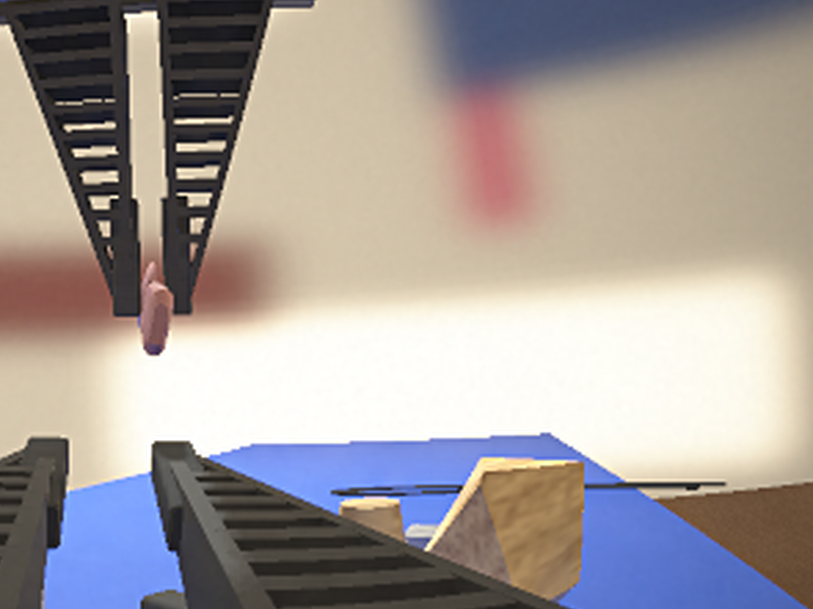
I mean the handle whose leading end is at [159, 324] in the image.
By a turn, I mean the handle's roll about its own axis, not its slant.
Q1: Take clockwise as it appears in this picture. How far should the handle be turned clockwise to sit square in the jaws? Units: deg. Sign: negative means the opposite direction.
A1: -12
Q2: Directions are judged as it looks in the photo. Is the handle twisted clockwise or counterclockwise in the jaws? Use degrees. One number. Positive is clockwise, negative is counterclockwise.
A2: 12
